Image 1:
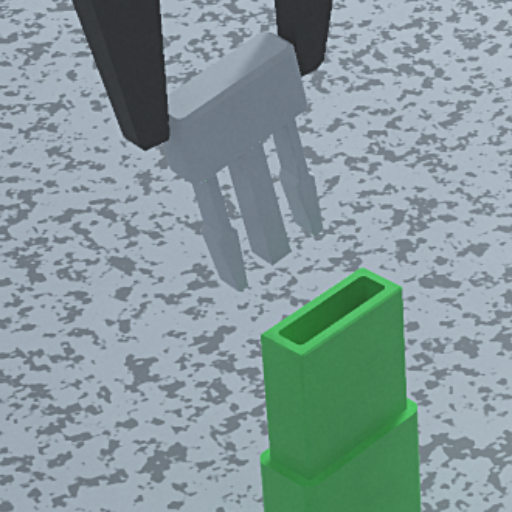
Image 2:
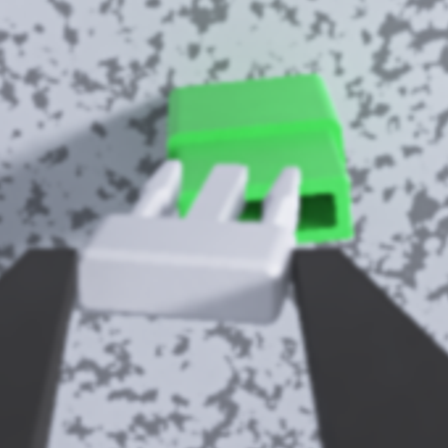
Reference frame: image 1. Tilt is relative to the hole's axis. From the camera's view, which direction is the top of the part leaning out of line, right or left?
Left

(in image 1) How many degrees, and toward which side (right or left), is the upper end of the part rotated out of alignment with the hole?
8° to the left

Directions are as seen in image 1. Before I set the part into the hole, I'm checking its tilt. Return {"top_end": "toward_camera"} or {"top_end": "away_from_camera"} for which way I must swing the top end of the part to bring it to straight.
{"top_end": "away_from_camera"}

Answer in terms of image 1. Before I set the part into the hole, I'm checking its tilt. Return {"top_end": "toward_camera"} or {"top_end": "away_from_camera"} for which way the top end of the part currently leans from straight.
{"top_end": "toward_camera"}

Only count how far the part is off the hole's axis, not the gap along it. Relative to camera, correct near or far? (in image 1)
Near

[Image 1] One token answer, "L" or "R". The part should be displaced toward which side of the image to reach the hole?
R

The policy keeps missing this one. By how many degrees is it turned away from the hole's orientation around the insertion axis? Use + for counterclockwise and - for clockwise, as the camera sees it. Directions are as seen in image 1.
-6°

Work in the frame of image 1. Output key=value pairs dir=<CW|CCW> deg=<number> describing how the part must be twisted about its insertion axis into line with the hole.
dir=CCW deg=6
